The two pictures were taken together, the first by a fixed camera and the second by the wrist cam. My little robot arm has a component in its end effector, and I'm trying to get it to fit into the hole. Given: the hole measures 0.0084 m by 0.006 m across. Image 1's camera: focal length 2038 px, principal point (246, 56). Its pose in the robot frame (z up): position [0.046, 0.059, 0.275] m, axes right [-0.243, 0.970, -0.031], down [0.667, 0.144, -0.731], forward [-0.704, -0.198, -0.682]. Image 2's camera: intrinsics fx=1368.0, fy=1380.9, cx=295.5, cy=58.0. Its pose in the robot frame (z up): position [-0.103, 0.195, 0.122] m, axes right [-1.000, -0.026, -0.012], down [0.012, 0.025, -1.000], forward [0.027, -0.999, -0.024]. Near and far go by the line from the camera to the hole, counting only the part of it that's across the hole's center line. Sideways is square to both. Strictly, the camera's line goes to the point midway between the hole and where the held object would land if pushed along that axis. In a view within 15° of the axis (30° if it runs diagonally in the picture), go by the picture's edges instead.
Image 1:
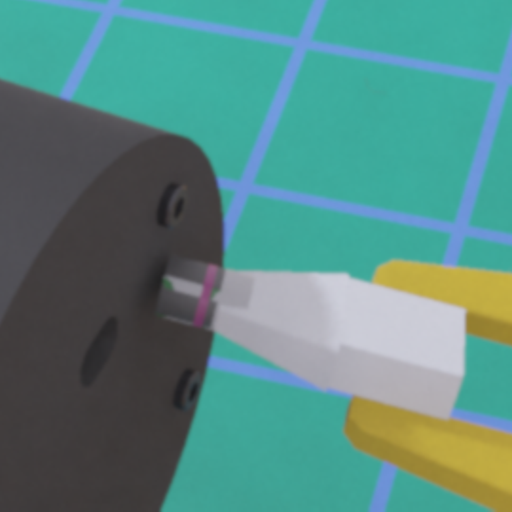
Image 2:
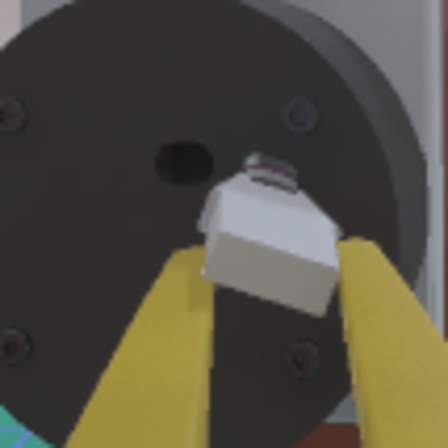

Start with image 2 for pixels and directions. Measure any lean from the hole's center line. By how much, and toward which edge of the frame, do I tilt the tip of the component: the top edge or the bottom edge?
17° toward the bottom edge
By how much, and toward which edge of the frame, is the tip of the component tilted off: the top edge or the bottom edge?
17° toward the top edge
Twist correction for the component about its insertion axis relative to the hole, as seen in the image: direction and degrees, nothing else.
counterclockwise 22°
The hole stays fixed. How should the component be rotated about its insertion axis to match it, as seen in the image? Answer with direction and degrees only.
counterclockwise 22 degrees
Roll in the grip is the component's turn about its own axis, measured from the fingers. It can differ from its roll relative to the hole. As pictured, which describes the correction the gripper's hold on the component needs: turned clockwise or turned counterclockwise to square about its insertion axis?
It needs to be turned counterclockwise.
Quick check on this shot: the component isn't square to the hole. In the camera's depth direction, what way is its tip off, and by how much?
Away from the camera, 9°
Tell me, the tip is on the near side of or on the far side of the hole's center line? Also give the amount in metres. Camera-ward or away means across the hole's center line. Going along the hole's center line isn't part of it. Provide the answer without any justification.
0.0109 m to the near side
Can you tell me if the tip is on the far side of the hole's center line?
no
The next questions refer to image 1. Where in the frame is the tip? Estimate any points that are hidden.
(162, 284)
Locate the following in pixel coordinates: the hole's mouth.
(99, 352)
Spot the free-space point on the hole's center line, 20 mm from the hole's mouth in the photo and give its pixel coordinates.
(269, 413)
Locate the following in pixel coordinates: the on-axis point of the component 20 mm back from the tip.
(336, 331)
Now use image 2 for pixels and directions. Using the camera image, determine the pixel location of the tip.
(267, 176)
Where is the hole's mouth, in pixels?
(184, 163)
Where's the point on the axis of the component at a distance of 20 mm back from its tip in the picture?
(269, 229)
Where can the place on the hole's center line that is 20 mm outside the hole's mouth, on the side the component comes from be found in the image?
(136, 180)
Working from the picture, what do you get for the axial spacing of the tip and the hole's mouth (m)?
0.0013
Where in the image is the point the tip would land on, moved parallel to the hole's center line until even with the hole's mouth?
(269, 175)
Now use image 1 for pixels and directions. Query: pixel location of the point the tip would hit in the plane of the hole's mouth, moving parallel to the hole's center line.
(152, 280)
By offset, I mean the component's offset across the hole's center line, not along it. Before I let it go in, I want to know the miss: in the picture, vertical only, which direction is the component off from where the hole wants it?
Up
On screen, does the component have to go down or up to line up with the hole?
Down
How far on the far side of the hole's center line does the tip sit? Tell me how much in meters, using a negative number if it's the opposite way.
+0.0082
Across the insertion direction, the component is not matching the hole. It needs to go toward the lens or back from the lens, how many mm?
Toward the lens, 8.2 mm.
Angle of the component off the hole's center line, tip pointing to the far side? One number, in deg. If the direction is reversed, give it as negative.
-18
